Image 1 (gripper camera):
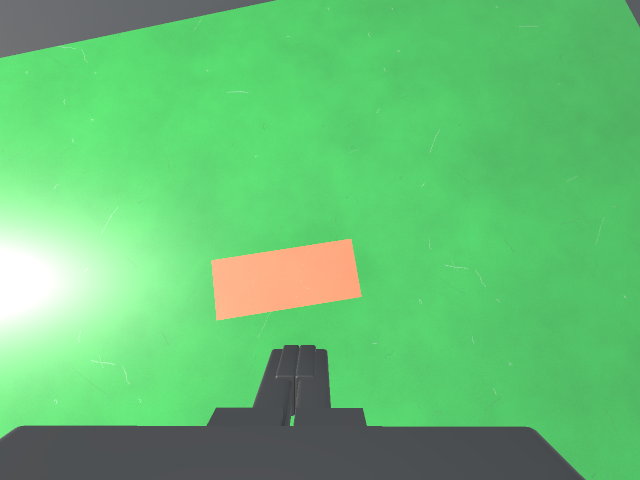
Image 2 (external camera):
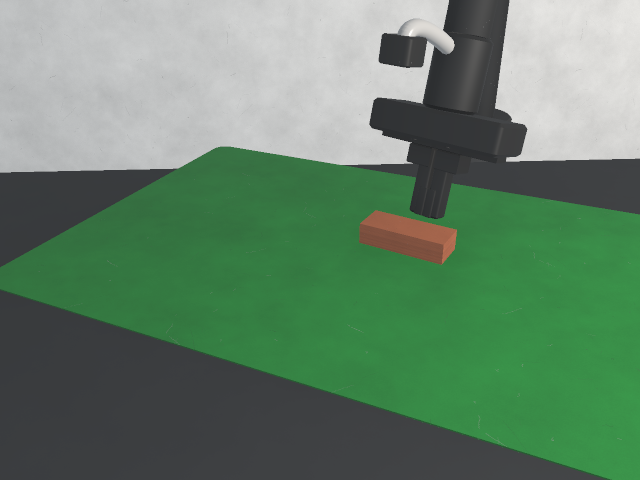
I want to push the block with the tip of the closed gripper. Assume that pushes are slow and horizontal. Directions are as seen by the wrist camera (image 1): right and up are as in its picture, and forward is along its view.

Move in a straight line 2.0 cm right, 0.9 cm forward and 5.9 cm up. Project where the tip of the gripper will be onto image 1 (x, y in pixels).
(334, 253)

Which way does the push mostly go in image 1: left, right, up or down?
up

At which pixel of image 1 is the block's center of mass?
(287, 278)

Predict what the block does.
It slides, and turns counterclockwise by about 40° (seen from above).

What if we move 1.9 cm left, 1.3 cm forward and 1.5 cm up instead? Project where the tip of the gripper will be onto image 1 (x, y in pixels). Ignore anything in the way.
(270, 325)

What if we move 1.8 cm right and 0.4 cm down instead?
(331, 369)

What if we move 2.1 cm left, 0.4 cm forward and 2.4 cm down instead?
(262, 400)

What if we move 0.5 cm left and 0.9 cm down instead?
(290, 378)
